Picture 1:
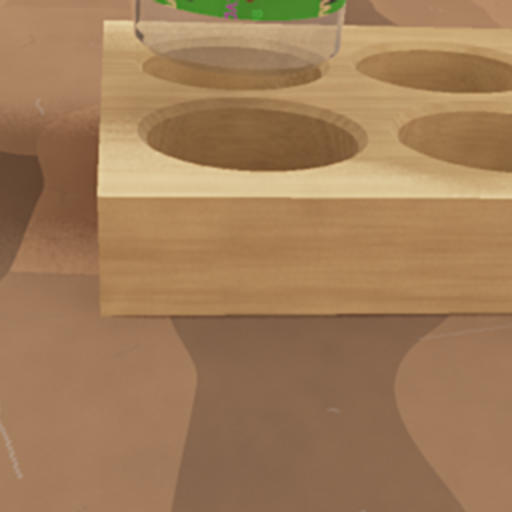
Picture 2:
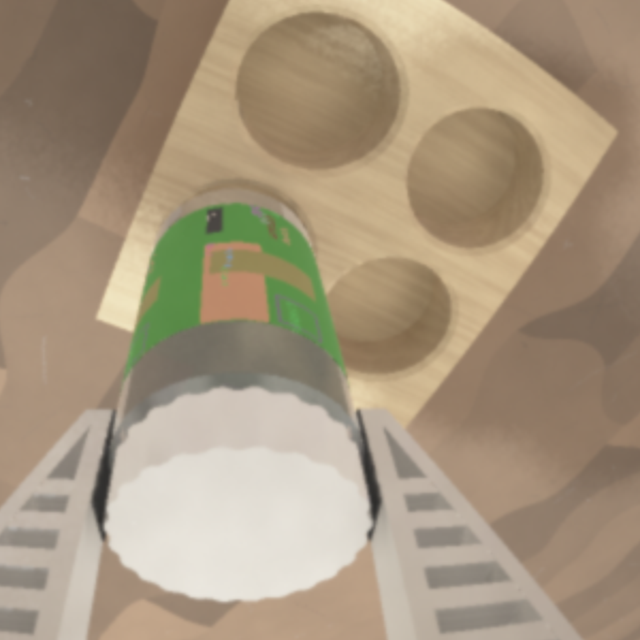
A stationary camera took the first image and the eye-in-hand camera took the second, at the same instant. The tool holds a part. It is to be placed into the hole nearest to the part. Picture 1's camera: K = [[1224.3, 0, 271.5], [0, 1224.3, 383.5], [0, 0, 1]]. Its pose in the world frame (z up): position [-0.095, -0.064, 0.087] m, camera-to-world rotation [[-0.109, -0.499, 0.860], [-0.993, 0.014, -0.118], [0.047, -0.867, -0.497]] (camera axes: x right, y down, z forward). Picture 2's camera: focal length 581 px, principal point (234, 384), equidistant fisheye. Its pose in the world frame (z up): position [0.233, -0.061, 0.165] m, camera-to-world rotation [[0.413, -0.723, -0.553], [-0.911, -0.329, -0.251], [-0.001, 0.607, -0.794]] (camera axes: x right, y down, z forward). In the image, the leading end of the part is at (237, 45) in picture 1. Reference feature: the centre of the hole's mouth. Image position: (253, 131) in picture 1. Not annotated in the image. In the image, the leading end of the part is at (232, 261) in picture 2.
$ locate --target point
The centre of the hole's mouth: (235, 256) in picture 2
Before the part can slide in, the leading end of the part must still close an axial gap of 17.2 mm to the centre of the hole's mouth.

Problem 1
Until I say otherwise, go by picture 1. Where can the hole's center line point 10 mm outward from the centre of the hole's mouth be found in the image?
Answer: (255, 86)
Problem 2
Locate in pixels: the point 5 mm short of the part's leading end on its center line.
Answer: (238, 22)
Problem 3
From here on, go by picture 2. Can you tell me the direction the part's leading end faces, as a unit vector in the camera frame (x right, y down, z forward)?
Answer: [-0.01, -0.65, 0.76]
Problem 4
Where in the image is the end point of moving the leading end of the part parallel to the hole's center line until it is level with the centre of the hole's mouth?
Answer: (232, 236)
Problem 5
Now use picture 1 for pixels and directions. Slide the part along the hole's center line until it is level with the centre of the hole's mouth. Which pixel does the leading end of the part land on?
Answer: (234, 123)
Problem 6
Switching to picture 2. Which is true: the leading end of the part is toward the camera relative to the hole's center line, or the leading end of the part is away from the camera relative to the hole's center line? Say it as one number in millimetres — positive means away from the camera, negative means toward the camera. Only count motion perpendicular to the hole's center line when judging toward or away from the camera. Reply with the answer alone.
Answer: -6.7
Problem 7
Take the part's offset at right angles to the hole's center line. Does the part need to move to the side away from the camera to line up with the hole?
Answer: Yes
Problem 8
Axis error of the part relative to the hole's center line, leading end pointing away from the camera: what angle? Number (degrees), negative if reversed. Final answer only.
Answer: -3
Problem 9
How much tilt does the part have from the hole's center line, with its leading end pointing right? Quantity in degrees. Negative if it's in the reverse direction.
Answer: -1
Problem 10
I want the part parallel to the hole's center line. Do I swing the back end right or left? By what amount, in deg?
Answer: Left, 1 deg
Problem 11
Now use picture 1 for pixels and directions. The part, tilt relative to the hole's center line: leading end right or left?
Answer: Left
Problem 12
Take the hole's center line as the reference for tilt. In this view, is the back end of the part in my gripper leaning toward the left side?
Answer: No
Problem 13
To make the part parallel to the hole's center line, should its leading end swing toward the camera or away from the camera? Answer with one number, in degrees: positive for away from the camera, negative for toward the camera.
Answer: -2
